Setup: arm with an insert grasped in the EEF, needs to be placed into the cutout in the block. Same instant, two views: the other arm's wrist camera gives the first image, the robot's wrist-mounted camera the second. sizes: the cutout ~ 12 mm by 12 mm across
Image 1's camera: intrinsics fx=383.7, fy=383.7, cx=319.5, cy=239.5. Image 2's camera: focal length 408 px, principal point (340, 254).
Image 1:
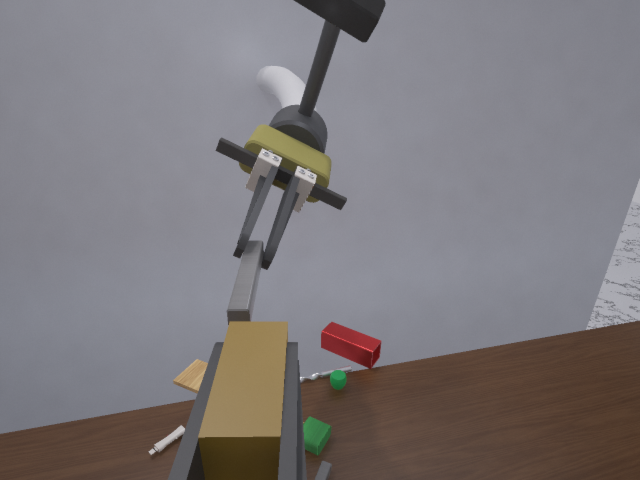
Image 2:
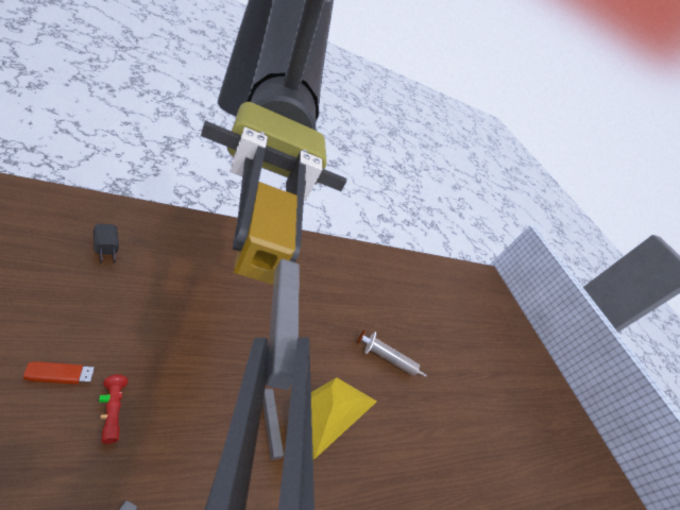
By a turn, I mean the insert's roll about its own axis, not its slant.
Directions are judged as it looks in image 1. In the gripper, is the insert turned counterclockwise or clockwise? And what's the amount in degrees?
25.5° counterclockwise

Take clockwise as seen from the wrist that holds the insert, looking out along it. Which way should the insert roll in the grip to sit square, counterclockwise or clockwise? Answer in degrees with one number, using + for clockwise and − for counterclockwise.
-25.5

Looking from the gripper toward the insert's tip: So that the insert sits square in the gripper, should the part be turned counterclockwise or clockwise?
counterclockwise
